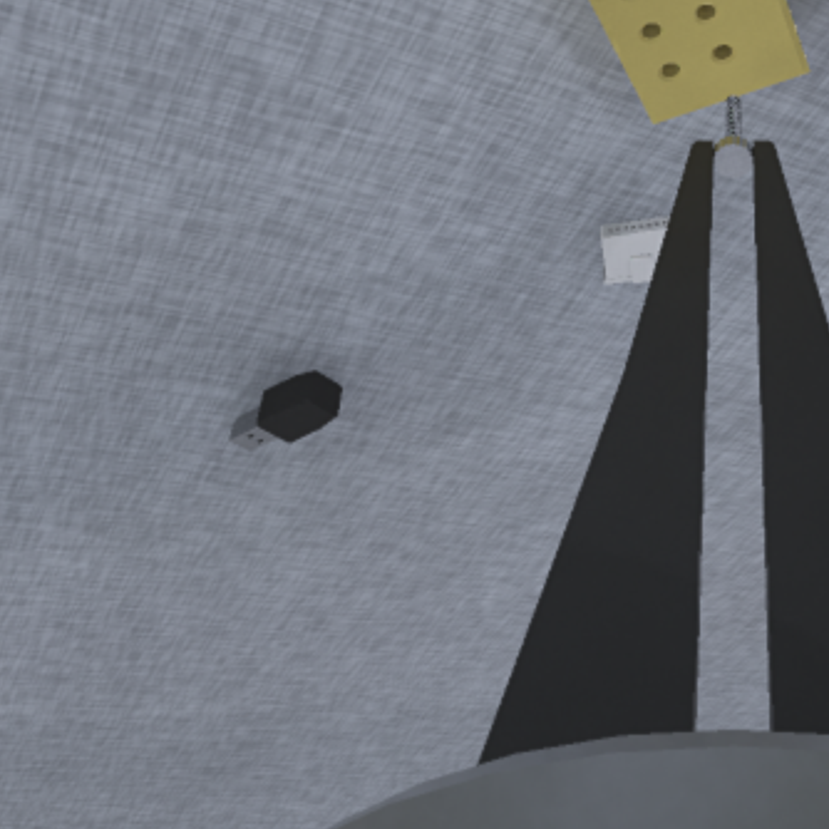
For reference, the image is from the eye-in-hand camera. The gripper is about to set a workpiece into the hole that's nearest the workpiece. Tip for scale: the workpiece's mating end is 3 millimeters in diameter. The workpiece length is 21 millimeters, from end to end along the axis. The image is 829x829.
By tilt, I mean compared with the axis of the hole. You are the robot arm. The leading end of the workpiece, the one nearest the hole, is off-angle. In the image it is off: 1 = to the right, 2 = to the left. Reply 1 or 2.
1

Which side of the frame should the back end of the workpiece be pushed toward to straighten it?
Right

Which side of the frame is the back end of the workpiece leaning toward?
Left

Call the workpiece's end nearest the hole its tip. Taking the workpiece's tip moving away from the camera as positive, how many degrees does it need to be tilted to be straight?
-16.0°

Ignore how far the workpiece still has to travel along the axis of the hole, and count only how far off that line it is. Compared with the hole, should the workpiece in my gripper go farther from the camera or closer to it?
It should go closer to the camera.
